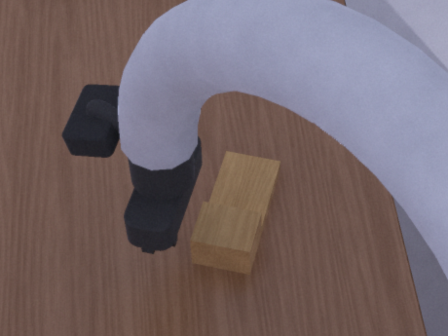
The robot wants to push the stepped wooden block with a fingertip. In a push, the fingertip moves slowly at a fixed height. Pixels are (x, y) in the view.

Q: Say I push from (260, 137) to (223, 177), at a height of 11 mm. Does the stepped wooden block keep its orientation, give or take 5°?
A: No
